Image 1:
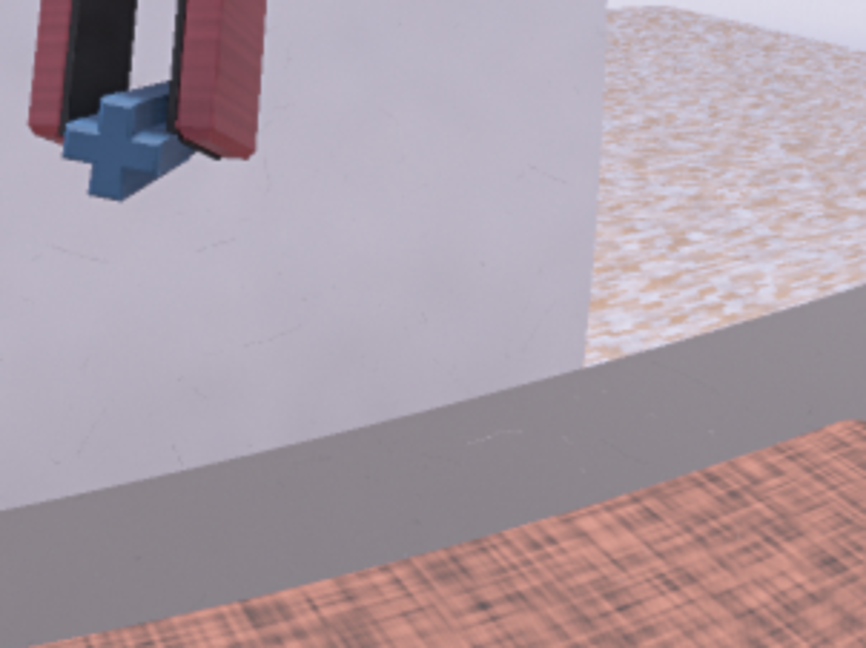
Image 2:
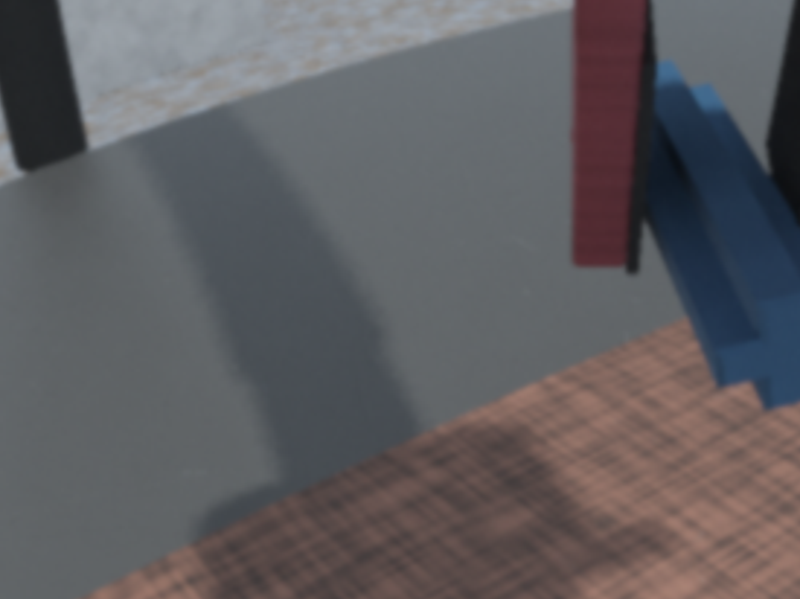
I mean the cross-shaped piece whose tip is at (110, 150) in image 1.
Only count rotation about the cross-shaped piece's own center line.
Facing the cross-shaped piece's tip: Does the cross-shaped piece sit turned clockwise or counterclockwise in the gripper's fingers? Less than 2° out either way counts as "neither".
clockwise
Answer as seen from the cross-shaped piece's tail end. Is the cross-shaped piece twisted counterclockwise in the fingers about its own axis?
yes
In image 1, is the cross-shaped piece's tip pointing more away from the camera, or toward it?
toward
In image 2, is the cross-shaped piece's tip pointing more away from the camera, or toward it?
away
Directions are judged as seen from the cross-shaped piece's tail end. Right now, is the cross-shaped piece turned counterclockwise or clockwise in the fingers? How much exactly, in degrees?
10° counterclockwise
